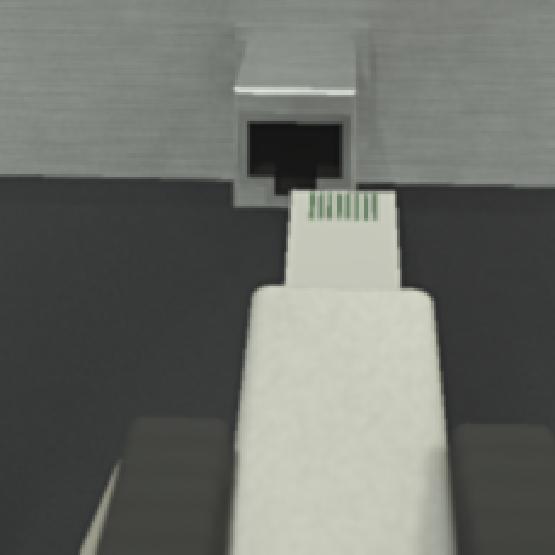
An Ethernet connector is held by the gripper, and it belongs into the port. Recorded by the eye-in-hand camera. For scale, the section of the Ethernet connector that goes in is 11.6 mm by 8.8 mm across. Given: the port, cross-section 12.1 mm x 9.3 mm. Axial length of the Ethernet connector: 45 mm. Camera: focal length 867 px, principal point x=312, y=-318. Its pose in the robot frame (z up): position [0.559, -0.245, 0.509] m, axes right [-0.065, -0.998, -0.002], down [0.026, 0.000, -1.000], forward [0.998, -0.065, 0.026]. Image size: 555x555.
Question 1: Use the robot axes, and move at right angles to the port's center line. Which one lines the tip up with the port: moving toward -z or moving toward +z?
+z

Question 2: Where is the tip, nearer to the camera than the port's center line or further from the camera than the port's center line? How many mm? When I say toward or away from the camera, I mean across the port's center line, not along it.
Further, 2 mm

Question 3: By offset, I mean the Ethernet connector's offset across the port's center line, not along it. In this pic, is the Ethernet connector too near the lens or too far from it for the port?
Too far

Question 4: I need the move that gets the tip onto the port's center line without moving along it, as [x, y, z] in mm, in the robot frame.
[0.7, 6.2, 2.2]

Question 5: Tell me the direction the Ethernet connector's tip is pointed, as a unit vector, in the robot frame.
[0.96, -0.10, 0.27]

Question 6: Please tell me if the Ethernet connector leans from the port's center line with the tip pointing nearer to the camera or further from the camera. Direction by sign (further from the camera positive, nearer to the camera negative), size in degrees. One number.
-15

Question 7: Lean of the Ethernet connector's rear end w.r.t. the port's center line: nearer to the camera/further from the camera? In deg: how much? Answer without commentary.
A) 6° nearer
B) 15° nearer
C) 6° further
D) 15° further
D

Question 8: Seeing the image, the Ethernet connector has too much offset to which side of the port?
The right

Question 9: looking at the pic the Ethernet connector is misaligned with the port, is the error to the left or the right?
to the right

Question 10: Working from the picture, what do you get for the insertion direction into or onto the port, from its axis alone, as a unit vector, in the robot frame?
[0.99, -0.11, 0.00]
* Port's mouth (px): x=295, y=149
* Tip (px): x=343, y=213
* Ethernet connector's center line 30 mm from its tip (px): x=340, y=522
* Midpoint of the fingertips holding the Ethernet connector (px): x=340, y=528
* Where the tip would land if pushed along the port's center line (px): x=344, y=168
